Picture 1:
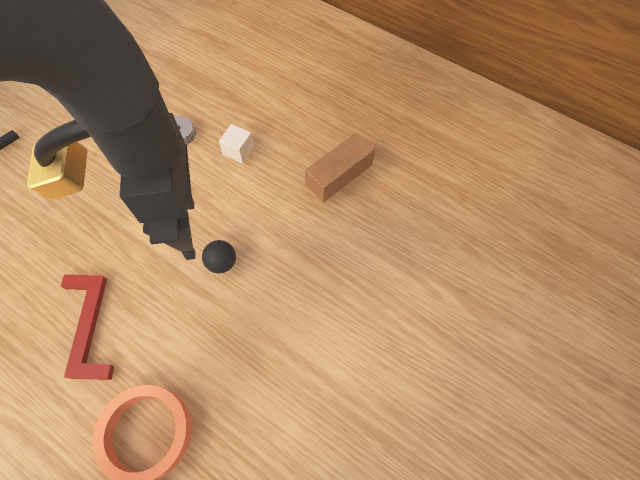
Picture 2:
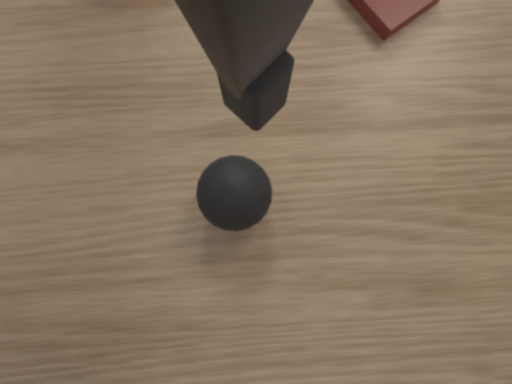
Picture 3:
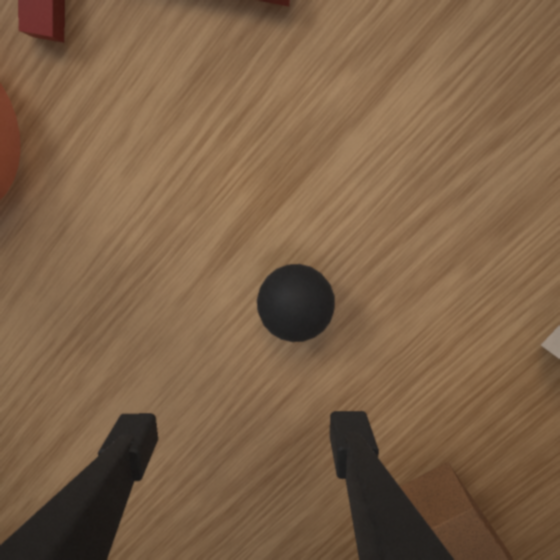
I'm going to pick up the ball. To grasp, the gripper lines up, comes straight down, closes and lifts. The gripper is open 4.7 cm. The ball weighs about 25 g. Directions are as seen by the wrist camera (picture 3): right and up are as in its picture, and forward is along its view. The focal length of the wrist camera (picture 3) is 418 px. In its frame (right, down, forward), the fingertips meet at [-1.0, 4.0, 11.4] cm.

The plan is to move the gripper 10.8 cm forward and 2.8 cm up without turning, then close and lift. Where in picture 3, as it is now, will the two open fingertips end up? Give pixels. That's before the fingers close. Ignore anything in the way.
[217, 303] and [305, 302]

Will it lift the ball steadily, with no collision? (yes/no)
no

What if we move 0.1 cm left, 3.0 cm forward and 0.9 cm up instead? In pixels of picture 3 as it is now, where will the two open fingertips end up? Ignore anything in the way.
[180, 370] and [316, 368]

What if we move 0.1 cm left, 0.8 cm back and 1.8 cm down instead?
[146, 507] and [331, 505]

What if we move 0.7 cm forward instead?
[164, 419] and [326, 417]
